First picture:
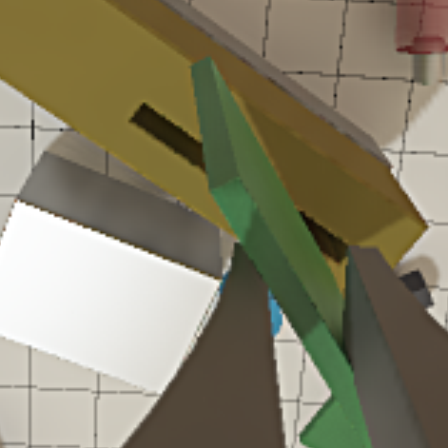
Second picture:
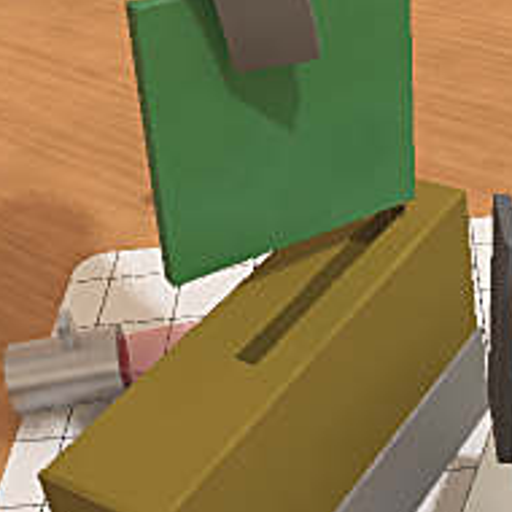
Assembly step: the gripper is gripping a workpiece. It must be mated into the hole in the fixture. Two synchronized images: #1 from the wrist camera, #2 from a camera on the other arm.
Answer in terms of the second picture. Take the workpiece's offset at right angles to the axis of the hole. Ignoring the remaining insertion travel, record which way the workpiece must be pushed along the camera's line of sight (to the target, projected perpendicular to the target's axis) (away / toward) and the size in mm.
Toward, 4.4 mm

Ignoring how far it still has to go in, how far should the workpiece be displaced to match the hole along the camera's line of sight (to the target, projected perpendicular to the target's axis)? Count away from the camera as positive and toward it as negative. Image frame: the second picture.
-4.4 mm

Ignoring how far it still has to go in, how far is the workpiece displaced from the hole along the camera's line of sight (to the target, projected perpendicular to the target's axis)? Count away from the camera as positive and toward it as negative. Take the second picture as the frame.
+4.4 mm

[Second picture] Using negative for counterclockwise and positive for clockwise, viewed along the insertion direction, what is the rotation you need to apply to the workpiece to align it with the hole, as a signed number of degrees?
-25.0°

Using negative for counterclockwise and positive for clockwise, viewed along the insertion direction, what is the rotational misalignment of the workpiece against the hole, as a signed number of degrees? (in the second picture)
+25.0°

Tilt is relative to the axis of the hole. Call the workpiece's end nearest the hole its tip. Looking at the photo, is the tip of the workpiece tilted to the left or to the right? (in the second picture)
To the left.

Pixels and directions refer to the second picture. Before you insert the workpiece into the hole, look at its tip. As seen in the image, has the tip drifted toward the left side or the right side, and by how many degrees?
The left side, 4.5 degrees

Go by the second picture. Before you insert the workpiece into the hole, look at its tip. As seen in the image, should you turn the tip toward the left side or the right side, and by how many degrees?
The right side, 4.5 degrees

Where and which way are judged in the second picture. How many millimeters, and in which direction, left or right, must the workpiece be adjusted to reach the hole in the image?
5.3 mm, right

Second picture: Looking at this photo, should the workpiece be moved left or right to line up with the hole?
It should be moved right.

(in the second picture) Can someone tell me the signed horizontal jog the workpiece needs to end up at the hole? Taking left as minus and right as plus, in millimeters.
+5.3 mm

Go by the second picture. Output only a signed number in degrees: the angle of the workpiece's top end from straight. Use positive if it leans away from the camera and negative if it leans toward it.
2.6

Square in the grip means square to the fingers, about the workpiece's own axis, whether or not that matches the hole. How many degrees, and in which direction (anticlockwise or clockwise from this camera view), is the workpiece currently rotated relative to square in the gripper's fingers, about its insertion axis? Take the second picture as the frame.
29.7°, anticlockwise

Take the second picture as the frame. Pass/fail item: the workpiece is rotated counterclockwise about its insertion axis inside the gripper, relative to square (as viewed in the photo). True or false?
True
